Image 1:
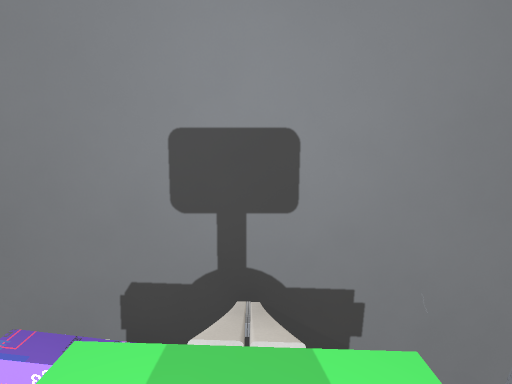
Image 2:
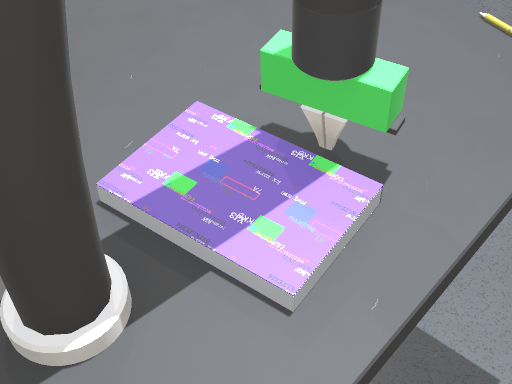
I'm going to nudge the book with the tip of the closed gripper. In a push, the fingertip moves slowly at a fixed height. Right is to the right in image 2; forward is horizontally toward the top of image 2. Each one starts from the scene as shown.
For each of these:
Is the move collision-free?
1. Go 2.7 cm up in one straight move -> Yes
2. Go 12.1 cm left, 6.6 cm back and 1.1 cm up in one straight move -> No
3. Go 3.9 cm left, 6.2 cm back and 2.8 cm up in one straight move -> No
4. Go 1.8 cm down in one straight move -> No
